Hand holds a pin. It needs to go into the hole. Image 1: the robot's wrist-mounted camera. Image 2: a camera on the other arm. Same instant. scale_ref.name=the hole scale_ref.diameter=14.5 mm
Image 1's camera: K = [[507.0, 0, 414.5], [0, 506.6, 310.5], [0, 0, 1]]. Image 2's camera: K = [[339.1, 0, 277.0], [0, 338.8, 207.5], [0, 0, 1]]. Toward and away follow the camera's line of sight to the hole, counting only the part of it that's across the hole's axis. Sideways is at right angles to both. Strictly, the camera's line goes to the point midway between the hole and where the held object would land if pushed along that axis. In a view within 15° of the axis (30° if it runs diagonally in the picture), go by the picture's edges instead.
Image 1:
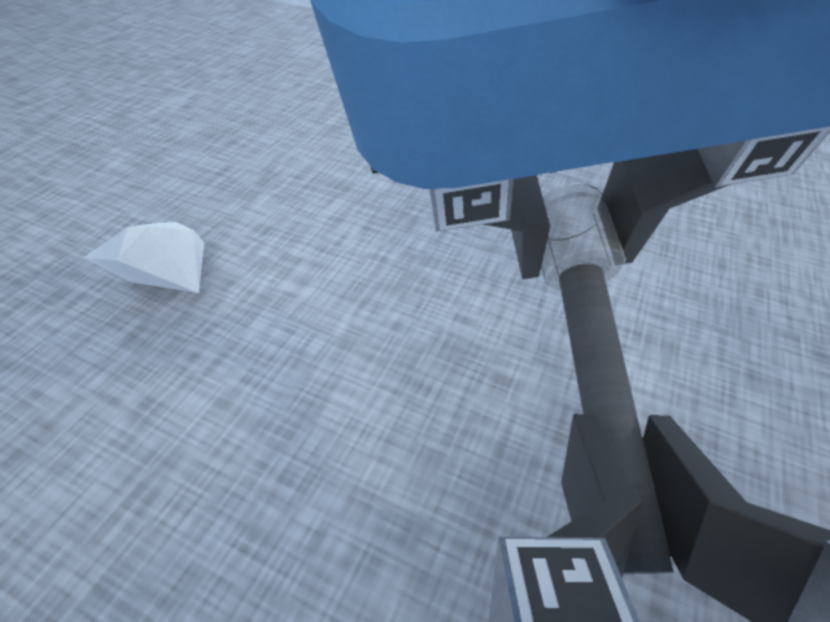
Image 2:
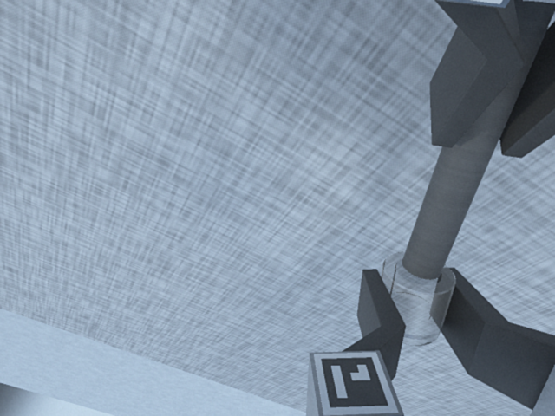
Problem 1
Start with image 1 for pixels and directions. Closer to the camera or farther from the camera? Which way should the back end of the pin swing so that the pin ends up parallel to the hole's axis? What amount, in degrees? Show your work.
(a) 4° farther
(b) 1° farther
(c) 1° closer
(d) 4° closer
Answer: If it were straight, the pin would be seen about 63° from end-on
It's seen about 59° from end-on
Its back end leans 63 - 59 = 4° closer to the camera, so its tip points farther from the camera
Final answer: a

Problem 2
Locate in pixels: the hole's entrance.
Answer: x=584, y=271

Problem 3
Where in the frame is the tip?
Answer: x=580, y=275

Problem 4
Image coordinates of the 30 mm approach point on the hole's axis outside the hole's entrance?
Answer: x=615, y=370

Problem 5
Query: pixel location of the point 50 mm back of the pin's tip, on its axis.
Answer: x=617, y=453

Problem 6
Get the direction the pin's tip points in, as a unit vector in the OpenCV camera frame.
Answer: [-0.01, -0.87, 0.49]

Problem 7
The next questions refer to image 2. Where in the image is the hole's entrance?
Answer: x=418, y=270

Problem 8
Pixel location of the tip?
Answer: x=420, y=266

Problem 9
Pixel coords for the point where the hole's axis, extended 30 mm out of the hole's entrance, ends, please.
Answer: x=438, y=187

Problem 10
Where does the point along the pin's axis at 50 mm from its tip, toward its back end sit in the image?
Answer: x=479, y=116

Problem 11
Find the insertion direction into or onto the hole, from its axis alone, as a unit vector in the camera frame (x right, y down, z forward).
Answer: [0.00, 0.89, 0.46]

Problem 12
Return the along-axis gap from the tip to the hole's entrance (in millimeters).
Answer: 0.7 mm

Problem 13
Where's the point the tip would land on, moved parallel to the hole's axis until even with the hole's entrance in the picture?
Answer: x=420, y=268

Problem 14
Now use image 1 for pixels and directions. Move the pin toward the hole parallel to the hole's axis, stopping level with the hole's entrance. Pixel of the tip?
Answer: x=580, y=273
